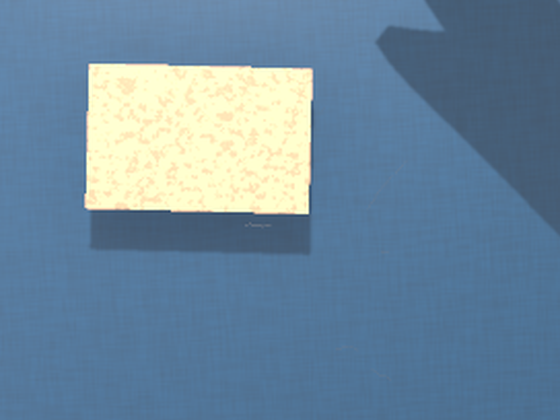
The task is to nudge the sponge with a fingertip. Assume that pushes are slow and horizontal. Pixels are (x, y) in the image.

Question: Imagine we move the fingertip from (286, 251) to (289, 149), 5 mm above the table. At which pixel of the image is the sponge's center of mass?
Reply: (199, 136)

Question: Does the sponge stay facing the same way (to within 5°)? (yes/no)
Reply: no
